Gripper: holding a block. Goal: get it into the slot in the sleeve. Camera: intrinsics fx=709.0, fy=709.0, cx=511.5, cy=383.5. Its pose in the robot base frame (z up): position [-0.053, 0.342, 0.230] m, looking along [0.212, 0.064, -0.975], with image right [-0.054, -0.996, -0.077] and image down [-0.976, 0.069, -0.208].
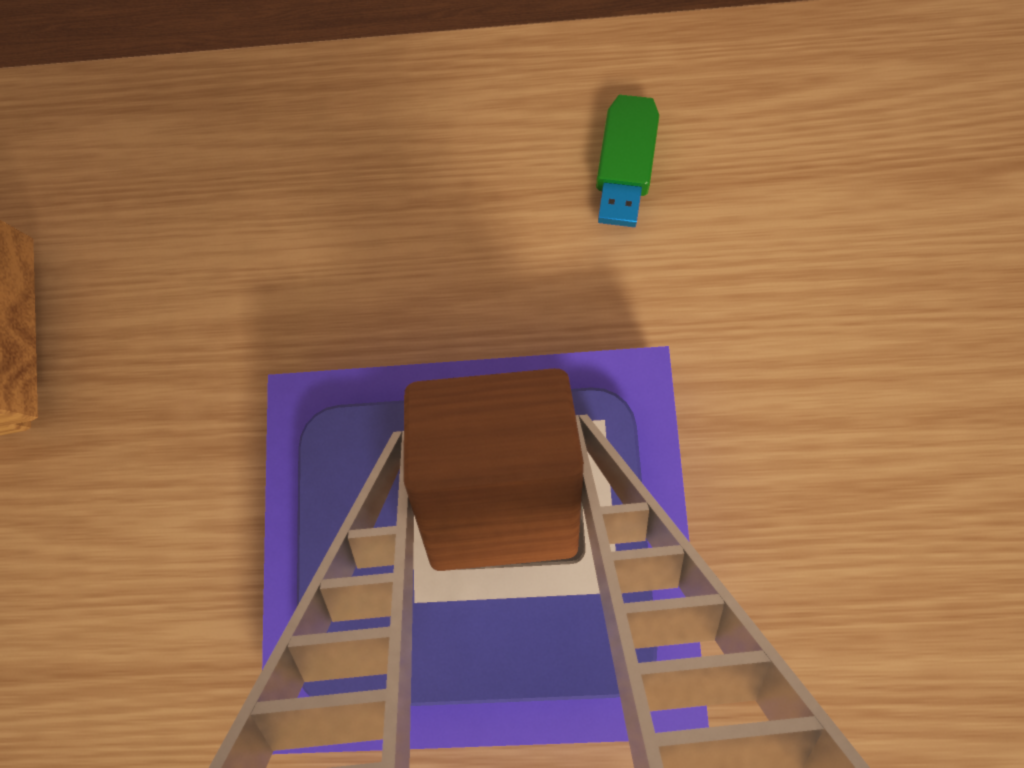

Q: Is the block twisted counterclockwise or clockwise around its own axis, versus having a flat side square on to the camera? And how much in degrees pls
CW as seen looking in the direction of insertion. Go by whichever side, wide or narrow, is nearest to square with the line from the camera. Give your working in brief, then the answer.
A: Across its leading end, its midline runs from [434, 521] to [566, 508]
Square to the camera, that would run from [434, 523] to [566, 507]
So it's rolled about 2° clockwise
Answer: Clockwise, 2°
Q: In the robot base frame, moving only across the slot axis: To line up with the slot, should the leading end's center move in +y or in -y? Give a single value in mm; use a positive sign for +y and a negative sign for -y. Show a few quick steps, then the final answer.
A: Move right ≈ 1.5 mm, along [-0.05, -1.00, 0.00]
Move down in the image ≈ -1.4 mm, along [-1.00, 0.05, 0.00]
y: 1.5 × -1.0 + -1.4 × 0.05 = -1.6 mm
Answer: -1.6
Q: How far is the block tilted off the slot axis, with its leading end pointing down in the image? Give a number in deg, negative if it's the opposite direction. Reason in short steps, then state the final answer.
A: Leading end at [500, 515]
30 mm back along its center line: [490, 432]
If it were straight, that would be at [483, 510]
The difference has a component of 79.7 px up in the image
At about 6.01 px/mm, that's 79.7 / 6.01 = 13.3 mm
Its tail end leans asin(13.3 / 30) = 26° that way, so its leading end points down in the image
Answer: 26
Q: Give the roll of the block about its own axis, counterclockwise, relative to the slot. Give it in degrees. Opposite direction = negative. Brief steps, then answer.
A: Across its leading end, its midline runs from [434, 521] to [566, 508]
Matched to the slot, that would run from [434, 518] to [567, 512]
So it's rolled about 3° counterclockwise
Answer: 3
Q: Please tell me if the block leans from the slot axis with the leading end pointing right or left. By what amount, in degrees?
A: Left, 1°
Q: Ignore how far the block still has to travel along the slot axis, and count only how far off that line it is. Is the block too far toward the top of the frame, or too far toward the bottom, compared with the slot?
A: Too far toward the bottom
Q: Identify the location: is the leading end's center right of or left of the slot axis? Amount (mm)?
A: Left, 1.5 mm
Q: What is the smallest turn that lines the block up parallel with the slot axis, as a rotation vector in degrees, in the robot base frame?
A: [-3, -26, 0]
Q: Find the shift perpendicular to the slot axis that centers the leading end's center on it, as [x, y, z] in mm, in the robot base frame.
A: [1.3, -1.5, 0.0]
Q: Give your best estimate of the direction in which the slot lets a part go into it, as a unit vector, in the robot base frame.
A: [0.00, 0.00, -1.00]
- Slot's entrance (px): [511, 509]
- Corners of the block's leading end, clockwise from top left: [433, 478], [560, 466], [573, 555], [435, 569]
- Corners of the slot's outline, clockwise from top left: [439, 458], [578, 450], [586, 563], [442, 570]
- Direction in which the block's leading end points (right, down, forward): [0.04, 0.62, 0.78]
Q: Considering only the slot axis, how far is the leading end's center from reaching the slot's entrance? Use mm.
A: Can't tell exactly from nearly end-on: probably 1 to 17 mm. A side view would settle it.
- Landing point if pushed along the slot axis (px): [504, 516]
